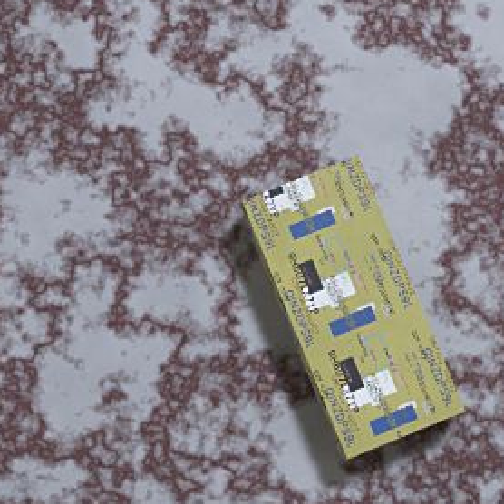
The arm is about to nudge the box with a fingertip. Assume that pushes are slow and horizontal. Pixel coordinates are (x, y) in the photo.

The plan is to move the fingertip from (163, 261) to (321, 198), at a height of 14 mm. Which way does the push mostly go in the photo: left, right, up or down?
right

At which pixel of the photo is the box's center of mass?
(350, 309)

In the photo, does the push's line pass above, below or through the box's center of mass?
Above it

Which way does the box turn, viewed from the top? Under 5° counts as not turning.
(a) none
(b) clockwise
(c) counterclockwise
b
